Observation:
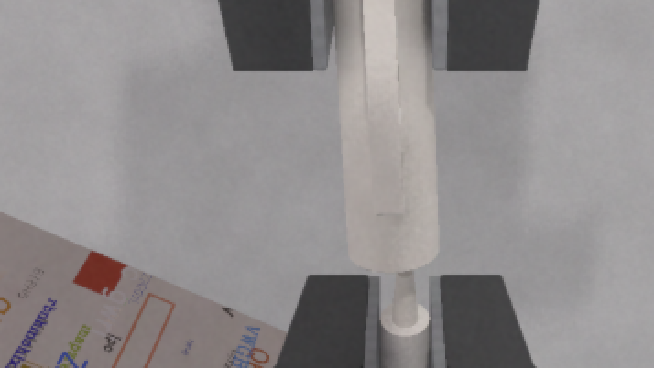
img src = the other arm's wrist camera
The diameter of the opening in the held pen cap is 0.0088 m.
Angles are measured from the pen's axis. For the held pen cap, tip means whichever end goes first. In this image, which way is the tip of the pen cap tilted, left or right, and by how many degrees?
Right, 2 degrees
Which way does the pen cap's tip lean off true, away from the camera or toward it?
Toward
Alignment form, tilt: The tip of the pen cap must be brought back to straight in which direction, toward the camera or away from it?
The tip must be brought back 12° away from the camera.
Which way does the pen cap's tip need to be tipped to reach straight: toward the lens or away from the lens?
Away from the lens, by 12°.
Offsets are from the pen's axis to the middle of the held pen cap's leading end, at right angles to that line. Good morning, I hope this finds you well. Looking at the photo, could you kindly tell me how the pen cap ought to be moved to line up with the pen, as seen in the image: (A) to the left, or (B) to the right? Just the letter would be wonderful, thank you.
B
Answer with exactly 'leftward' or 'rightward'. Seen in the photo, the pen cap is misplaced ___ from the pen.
leftward
